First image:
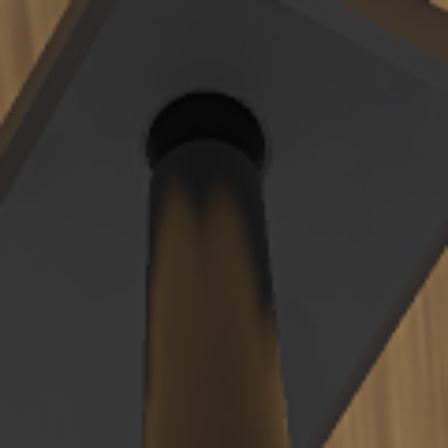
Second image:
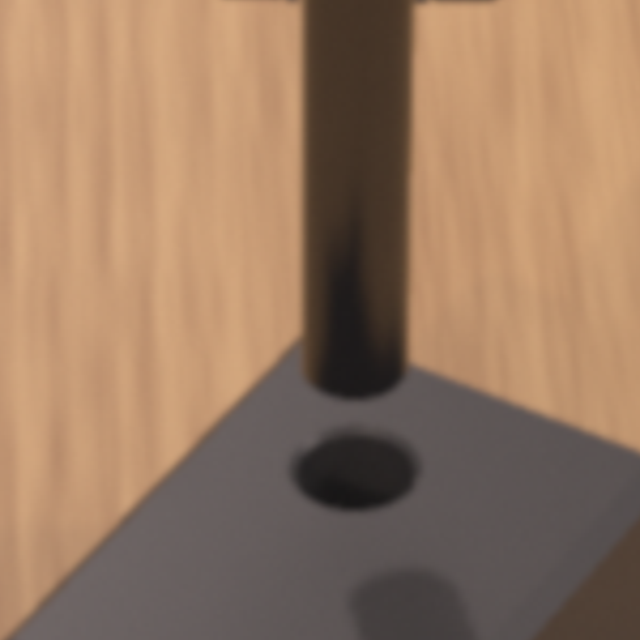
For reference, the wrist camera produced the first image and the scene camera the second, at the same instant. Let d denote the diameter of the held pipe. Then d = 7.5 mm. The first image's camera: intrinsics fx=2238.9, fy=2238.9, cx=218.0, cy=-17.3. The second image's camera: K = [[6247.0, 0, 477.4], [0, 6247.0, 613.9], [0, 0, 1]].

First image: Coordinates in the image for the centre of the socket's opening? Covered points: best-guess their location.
[205, 150]
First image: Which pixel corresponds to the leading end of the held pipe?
[205, 193]
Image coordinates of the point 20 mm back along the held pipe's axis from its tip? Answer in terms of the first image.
[211, 327]
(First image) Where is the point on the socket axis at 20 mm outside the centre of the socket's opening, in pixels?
[203, 247]
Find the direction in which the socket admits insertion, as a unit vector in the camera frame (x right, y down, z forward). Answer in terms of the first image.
[0.00, -0.22, 0.98]
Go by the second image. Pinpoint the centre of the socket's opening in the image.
[355, 468]
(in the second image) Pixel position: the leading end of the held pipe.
[354, 363]
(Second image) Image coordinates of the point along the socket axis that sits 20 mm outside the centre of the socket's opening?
[352, 241]
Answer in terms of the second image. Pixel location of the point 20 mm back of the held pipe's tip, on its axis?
[356, 143]
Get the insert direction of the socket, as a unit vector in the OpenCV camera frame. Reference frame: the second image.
[0.00, 0.74, 0.67]
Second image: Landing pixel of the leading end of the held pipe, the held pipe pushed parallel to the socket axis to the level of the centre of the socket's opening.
[356, 468]
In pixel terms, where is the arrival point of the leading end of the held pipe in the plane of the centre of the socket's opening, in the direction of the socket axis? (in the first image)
[206, 150]
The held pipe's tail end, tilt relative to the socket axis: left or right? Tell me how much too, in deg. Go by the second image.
1° right
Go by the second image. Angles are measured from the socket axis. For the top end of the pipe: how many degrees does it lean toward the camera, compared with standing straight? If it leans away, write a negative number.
+4°
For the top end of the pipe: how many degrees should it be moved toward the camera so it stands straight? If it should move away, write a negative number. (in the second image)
-4°
